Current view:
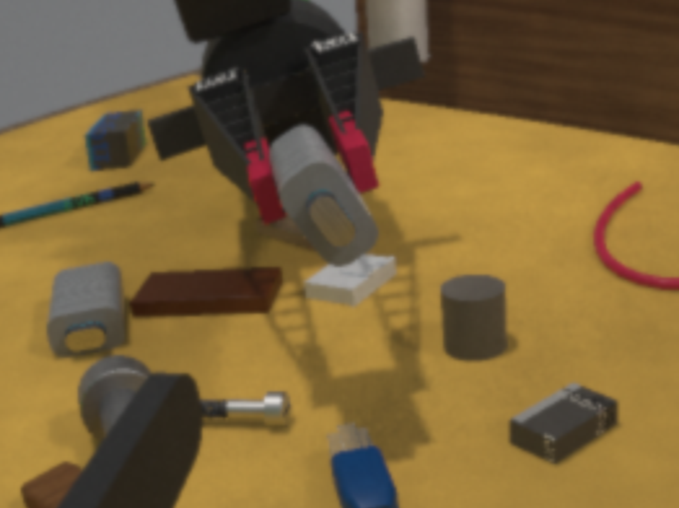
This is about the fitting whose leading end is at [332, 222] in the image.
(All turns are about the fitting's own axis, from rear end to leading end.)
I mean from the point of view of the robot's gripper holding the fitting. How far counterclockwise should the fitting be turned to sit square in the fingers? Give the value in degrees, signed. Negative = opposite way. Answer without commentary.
+19
